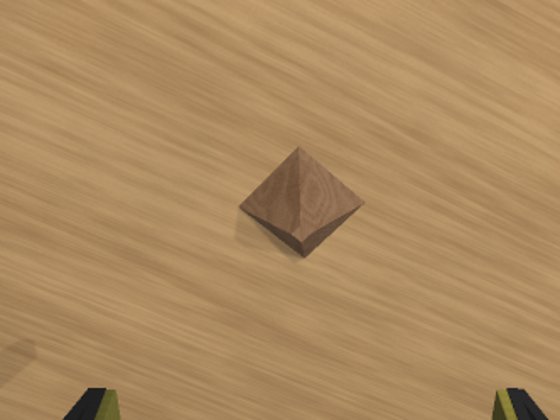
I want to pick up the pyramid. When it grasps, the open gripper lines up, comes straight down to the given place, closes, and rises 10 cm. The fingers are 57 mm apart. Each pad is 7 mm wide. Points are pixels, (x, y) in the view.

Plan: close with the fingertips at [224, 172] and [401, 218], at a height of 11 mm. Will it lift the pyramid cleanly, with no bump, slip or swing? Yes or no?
No
